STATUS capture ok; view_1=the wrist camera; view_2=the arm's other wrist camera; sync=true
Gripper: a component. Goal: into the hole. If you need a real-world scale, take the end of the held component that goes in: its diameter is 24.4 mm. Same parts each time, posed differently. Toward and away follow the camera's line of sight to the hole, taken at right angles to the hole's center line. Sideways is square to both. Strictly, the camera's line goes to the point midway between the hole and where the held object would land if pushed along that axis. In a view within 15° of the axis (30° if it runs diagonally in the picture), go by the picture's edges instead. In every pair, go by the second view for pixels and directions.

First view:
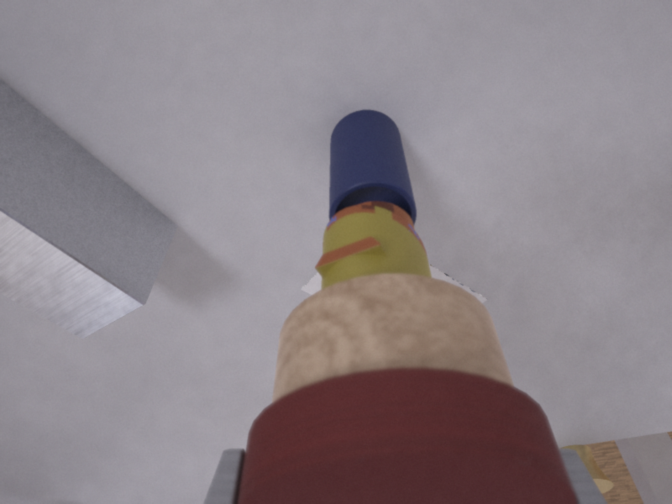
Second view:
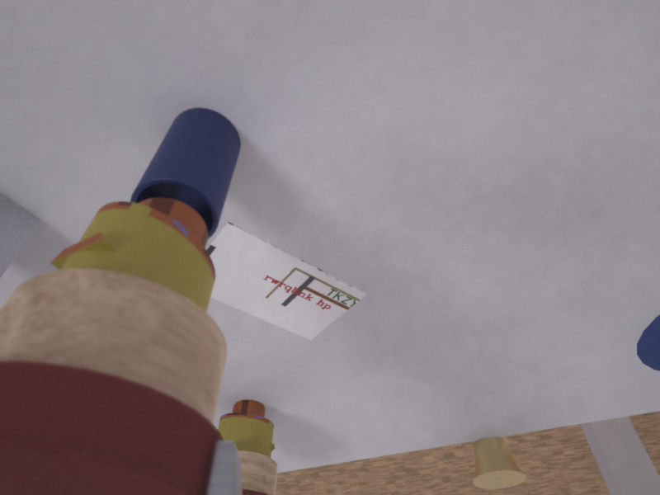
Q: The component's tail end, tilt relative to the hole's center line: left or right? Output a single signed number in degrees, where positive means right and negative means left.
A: 0
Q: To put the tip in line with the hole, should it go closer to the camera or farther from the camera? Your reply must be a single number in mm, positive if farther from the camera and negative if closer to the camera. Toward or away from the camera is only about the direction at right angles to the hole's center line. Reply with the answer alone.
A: 0
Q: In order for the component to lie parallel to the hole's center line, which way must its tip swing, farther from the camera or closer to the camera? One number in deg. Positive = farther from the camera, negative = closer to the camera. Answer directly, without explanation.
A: 0
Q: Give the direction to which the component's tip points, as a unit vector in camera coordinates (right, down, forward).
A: [0.00, -0.68, 0.73]
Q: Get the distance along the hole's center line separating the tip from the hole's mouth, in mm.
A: 6

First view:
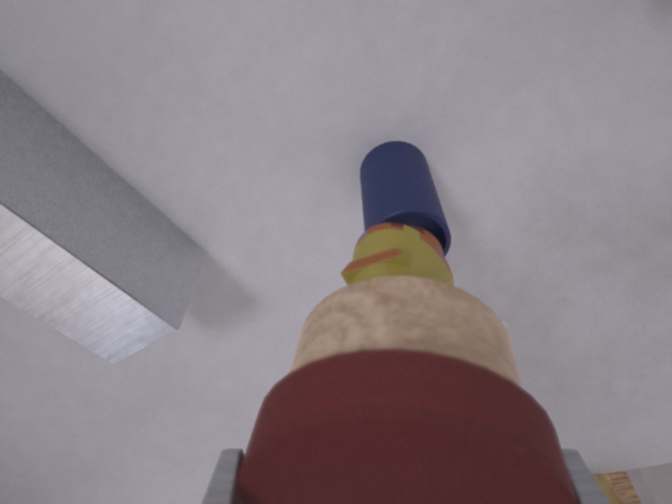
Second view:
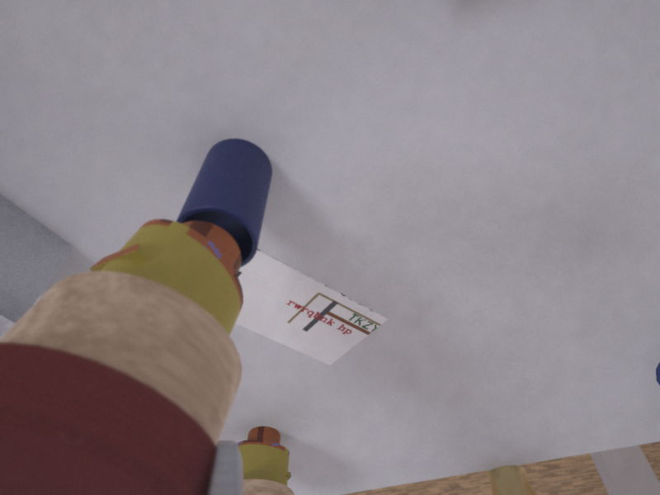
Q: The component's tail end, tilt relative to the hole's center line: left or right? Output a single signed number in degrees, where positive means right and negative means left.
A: -9
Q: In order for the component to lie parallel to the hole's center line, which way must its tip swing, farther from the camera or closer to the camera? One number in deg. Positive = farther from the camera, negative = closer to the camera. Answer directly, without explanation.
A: -1
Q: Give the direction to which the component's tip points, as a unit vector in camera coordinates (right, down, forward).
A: [0.14, -0.57, 0.81]
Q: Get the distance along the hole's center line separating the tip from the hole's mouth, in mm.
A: 5

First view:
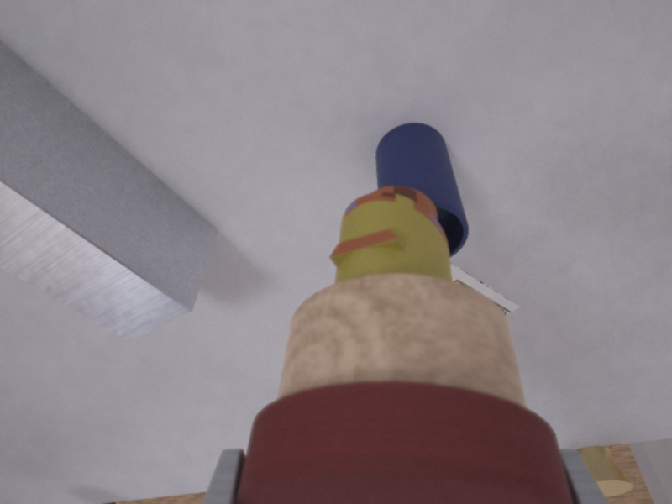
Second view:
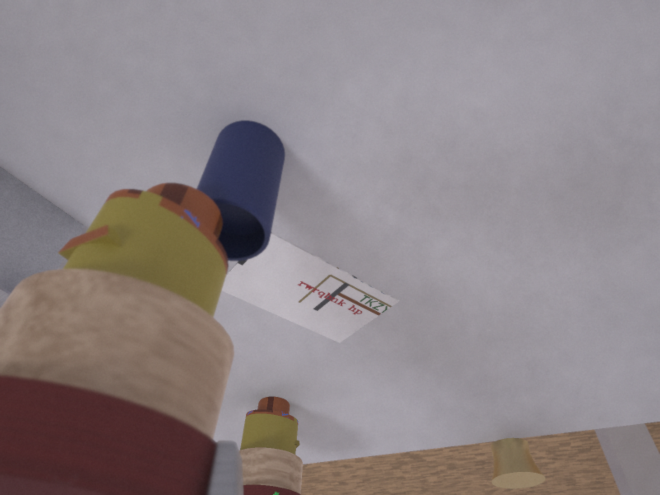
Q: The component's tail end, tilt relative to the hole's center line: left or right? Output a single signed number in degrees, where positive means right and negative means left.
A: -1
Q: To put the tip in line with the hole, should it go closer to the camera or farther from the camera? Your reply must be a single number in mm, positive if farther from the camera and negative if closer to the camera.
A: +6
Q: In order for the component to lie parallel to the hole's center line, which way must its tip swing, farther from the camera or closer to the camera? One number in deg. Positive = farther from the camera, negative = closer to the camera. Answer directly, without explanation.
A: +4
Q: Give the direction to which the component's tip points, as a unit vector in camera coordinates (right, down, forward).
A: [0.08, -0.74, 0.66]
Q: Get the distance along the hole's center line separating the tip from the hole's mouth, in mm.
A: 4

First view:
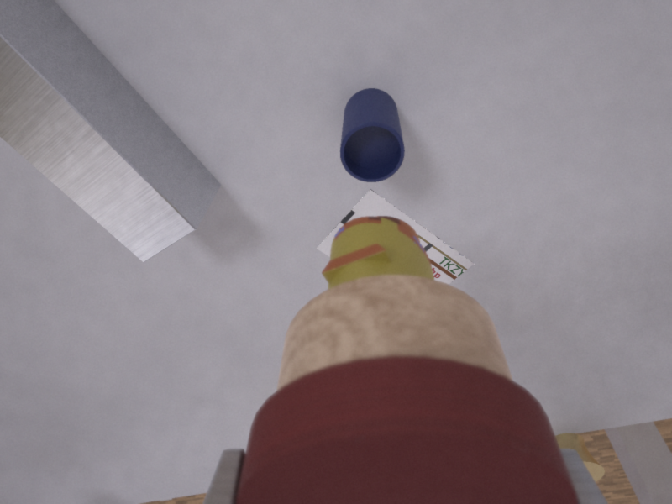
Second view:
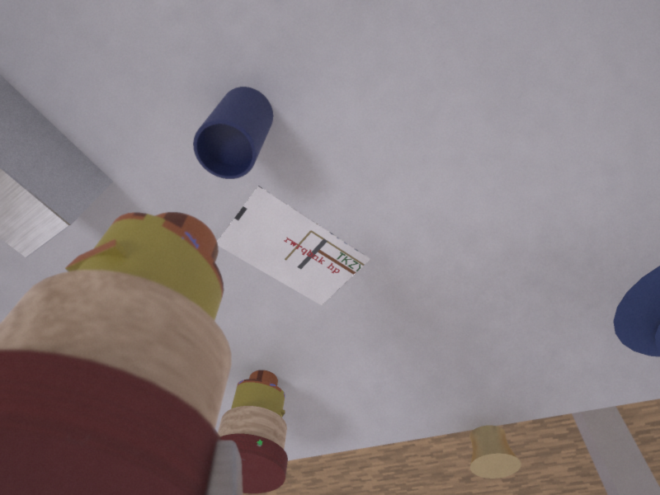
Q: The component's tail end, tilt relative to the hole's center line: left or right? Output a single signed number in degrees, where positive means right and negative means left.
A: +2
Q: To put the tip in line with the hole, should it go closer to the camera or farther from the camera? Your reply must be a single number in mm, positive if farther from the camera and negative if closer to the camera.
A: -1
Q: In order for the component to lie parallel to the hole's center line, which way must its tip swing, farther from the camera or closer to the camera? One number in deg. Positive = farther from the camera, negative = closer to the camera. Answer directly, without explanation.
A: +1
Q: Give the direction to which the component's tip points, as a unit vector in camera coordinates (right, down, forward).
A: [0.03, -0.62, 0.79]
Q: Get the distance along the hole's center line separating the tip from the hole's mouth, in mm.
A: 65

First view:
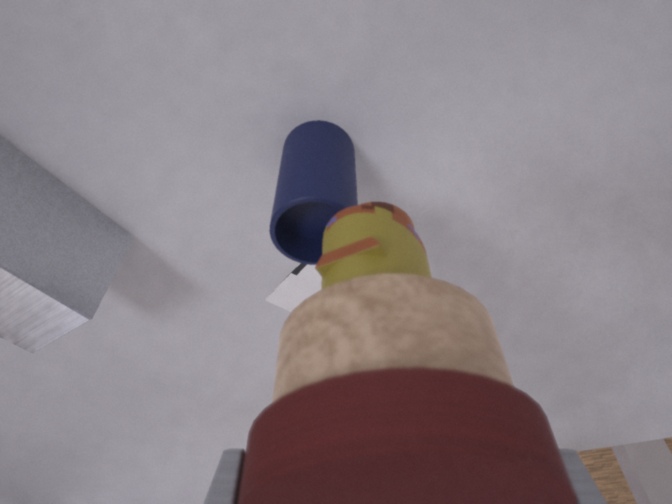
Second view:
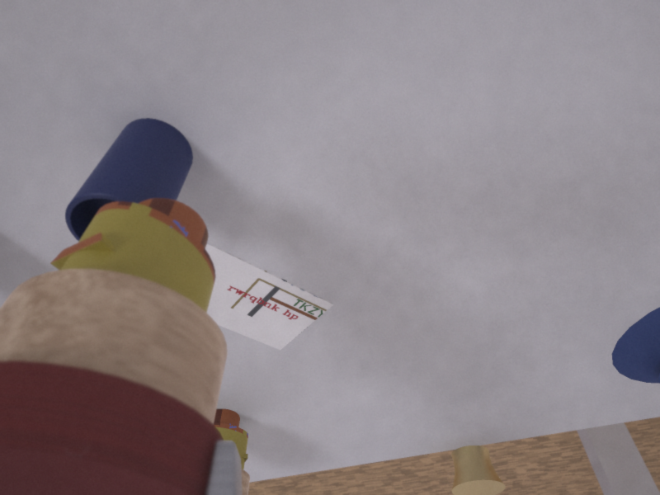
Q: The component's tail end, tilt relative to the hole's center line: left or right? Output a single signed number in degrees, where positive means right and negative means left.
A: 0
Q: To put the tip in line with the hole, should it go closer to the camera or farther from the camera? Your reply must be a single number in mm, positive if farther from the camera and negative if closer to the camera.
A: +11
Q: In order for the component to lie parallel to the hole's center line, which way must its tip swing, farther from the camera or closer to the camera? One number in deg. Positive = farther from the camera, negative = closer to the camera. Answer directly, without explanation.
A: 0
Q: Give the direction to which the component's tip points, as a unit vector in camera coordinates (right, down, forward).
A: [0.00, -0.68, 0.73]
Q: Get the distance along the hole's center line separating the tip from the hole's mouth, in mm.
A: 0

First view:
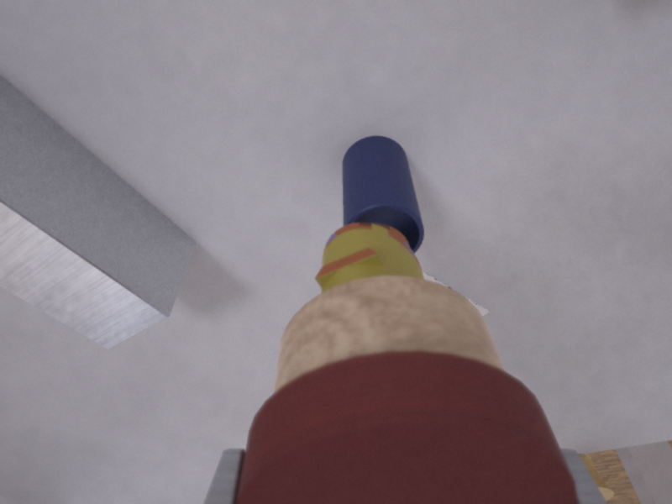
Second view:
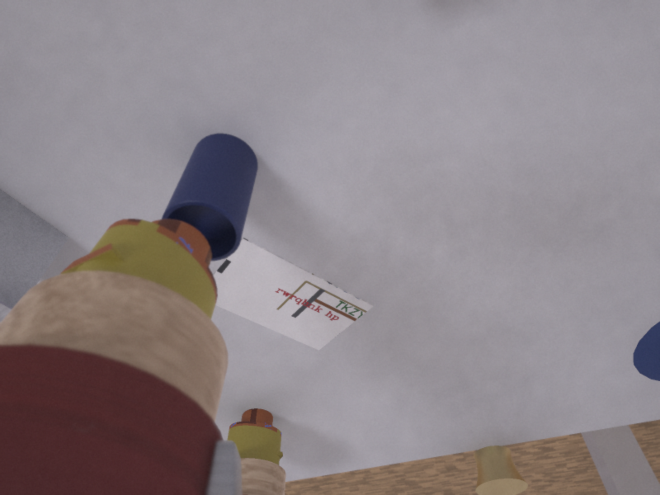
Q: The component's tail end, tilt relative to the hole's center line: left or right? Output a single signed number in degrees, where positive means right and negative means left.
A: -2
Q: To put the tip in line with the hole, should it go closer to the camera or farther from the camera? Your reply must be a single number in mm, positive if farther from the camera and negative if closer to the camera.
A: +1
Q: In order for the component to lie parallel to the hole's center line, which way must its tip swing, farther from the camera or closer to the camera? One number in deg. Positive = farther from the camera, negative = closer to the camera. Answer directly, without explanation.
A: -5
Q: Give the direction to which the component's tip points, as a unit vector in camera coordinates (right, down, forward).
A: [0.00, -0.58, 0.81]
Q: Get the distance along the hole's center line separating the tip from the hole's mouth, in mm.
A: 12
